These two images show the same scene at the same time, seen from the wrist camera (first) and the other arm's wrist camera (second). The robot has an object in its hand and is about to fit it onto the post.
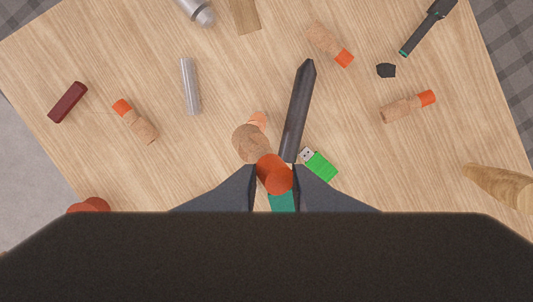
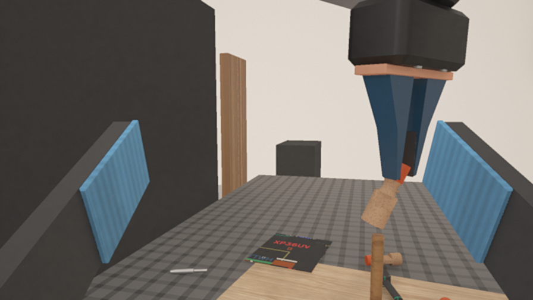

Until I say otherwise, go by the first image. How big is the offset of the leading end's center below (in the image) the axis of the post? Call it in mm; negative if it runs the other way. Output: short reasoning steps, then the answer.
Leading end at (246, 137), post at (247, 144)
Gap along the axis ≈ 7.5 mm
Pushed straight on, it lands at (247, 135)
Its miss has a component of 9.1 px up in the image
Scale that way ≈ 1.66 px/mm
Offset = 9.1 / 1.66 = 5.5 mm
Answer: -5.5
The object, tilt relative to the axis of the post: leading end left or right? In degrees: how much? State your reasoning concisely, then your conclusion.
Leading end at (246, 137)
30 mm back along its center line: (264, 161)
If it were straight, that would be at (240, 149)
The difference has a component of 23.4 px right
At about 2.09 px/mm, that's 23.4 / 2.09 = 11.2 mm
Its rear end leans asin(11.2 / 30) = 22° that way, so its leading end points left
Answer: left, 22°
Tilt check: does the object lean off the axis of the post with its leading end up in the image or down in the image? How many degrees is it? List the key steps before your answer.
Leading end at (246, 137)
30 mm back along its center line: (264, 161)
If it were straight, that would be at (240, 149)
The difference has a component of 13.7 px down in the image
At about 2.04 px/mm, that's 13.7 / 2.04 = 6.7 mm
Its rear end leans asin(6.7 / 30) = 13° that way, so its leading end points up in the image
Answer: up, 13°
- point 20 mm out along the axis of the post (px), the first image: (244, 152)
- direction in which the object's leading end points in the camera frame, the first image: [-0.36, -0.42, 0.83]
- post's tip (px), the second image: (378, 235)
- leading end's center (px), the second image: (371, 223)
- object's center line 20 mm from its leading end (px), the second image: (383, 199)
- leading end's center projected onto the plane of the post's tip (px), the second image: (371, 233)
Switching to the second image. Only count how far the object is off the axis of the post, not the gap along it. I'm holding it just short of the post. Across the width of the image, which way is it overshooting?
To the left.
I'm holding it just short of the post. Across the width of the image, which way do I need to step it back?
To the right.
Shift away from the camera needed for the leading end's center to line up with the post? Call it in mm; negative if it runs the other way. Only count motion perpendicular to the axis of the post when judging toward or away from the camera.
-3.0
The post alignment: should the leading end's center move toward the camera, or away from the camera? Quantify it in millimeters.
toward, 3.0 mm
